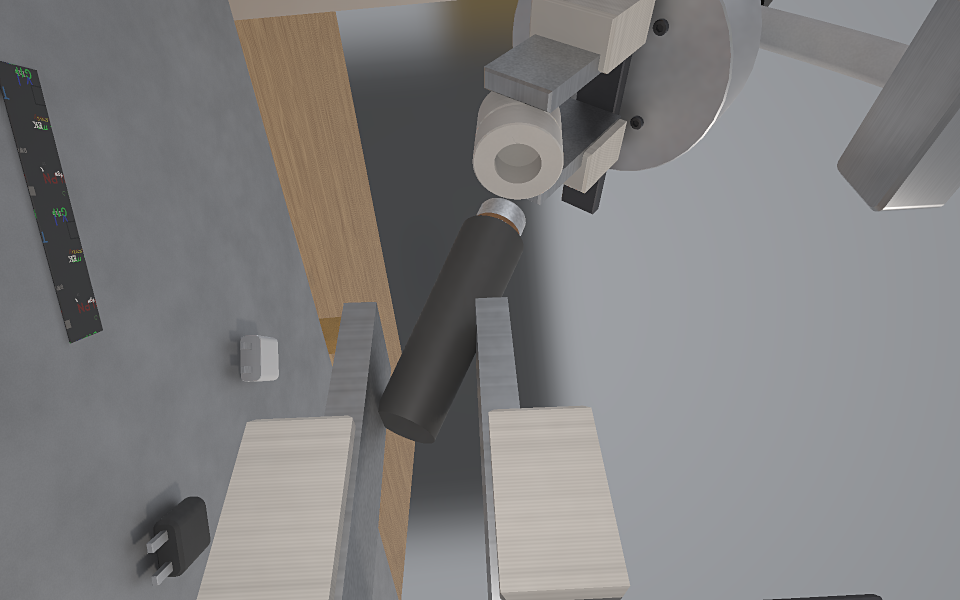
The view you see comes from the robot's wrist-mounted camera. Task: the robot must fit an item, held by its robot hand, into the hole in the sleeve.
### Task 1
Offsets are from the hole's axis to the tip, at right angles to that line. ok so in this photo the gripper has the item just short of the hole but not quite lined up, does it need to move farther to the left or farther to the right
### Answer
farther to the right
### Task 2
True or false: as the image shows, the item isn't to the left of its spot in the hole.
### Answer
False
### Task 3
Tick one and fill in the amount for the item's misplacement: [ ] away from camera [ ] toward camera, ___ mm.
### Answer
Toward camera, 2 mm
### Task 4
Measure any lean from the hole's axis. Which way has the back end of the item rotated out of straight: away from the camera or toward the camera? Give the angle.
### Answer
Away from the camera, 7°
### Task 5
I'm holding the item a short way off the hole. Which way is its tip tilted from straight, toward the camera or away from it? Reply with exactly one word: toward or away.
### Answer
toward
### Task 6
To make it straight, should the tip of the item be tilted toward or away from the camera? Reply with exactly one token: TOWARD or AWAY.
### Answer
AWAY
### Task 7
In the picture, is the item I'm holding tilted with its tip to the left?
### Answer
No
